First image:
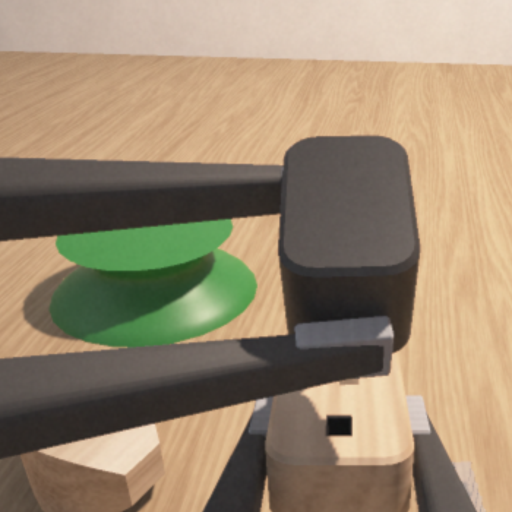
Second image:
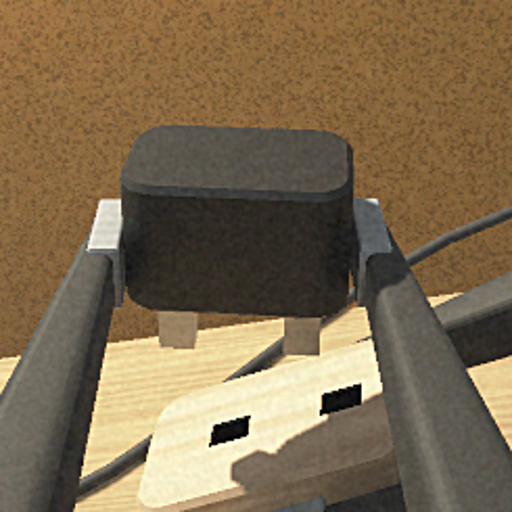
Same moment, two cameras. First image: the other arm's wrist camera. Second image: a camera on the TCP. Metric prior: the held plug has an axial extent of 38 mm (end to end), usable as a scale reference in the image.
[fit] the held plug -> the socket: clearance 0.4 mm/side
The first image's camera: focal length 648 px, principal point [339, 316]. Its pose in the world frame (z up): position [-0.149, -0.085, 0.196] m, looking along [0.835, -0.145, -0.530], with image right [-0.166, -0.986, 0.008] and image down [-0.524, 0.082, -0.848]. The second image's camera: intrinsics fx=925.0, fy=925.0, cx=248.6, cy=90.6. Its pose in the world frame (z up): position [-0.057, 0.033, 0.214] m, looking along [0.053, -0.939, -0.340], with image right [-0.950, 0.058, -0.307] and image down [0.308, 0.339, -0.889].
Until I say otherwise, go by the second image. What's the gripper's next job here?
Swing the held plug's rear end 22 deg left and 11 deg to the far side, pivoting on its leading end. Move the held plug 1.1 mm right and 2.6 mm to the near side. Then guide it straight in.

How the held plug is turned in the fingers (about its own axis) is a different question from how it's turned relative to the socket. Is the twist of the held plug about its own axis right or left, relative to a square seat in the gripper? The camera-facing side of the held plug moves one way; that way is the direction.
left
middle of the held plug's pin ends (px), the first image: [347, 332]
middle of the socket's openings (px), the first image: [339, 397]
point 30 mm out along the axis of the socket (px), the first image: [339, 274]
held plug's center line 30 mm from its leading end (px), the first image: [347, 230]
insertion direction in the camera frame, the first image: [0.00, 0.90, 0.43]
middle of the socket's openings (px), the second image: [284, 415]
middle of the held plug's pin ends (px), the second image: [240, 346]
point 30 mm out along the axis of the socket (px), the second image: [214, 285]
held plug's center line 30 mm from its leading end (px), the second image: [239, 201]
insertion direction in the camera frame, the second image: [0.41, 0.85, 0.32]
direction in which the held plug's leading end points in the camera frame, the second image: [0.00, 0.91, 0.41]
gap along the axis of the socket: 15.5 mm
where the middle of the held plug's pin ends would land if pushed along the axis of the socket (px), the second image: [274, 410]
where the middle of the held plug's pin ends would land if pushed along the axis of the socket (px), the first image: [347, 392]

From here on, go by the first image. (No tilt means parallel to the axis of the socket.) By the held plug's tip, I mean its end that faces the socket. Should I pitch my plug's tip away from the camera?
No.

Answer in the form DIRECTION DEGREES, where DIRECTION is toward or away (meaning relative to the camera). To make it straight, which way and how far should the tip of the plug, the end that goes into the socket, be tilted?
toward 25
